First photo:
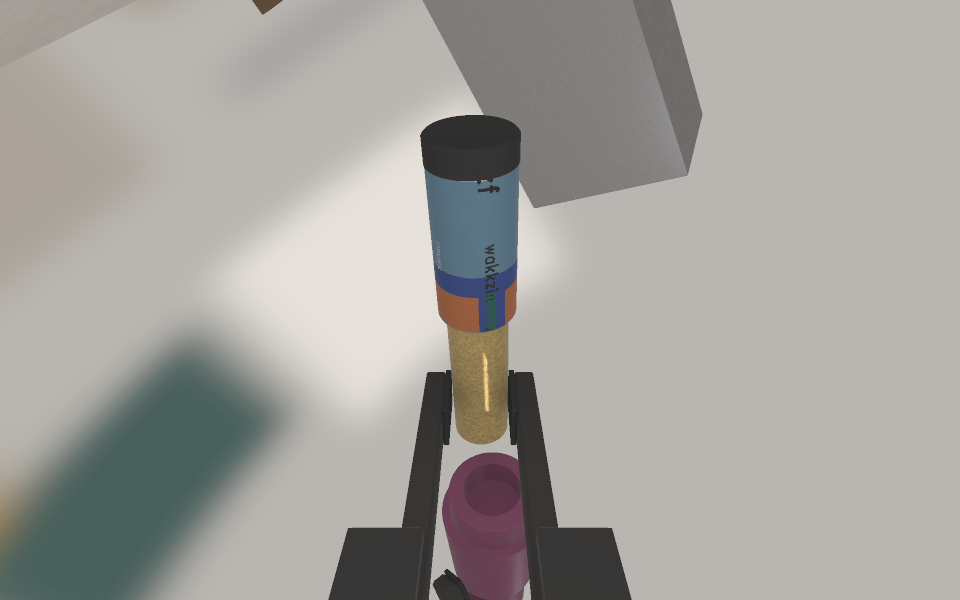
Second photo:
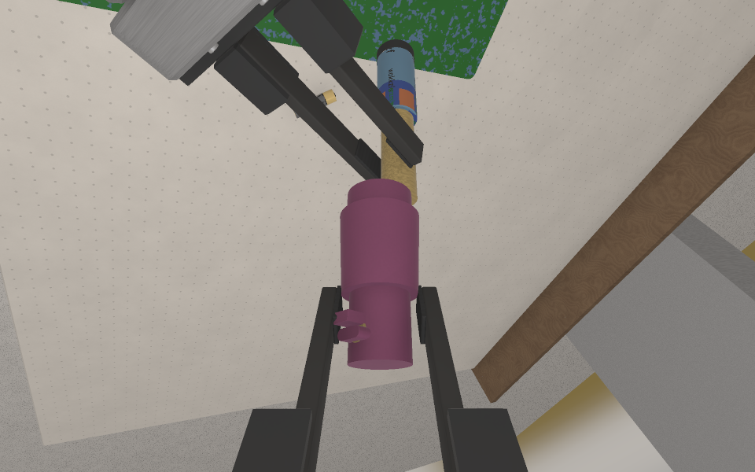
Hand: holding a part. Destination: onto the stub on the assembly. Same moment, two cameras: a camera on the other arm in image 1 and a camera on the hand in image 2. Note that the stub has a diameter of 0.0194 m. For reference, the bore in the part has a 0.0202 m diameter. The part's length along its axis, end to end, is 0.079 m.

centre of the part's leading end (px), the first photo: (492, 488)
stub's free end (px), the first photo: (481, 422)
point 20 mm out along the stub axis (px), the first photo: (482, 455)
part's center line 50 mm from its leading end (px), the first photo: (493, 557)
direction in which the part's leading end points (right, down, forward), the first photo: [-0.03, -0.79, -0.62]
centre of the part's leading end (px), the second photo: (379, 196)
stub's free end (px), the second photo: (399, 199)
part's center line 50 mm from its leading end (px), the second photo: (379, 295)
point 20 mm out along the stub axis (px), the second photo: (400, 233)
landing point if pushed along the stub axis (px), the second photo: (379, 179)
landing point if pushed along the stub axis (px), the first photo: (491, 473)
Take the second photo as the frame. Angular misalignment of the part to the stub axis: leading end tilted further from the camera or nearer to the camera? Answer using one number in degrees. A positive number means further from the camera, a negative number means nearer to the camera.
0
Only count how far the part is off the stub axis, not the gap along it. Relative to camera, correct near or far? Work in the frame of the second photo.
Far
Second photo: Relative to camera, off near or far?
Near
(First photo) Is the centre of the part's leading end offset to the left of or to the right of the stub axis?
right
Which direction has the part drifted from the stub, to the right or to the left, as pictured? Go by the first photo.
It has drifted to the right.
